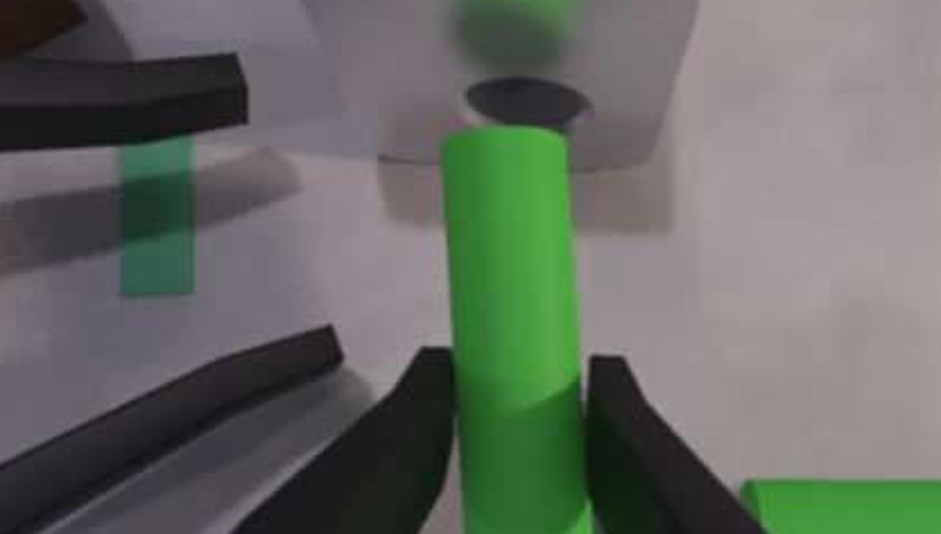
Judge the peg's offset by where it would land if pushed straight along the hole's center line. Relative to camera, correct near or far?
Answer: Far

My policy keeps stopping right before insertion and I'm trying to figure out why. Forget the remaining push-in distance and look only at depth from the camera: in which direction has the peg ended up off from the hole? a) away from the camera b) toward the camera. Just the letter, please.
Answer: b

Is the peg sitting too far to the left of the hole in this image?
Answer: Yes

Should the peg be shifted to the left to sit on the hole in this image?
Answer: No

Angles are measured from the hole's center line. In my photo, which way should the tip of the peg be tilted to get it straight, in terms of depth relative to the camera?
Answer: Away from the camera

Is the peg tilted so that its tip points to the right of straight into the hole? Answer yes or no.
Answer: no

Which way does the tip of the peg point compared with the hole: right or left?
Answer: Left

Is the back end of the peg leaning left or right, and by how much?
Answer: Right, 6°
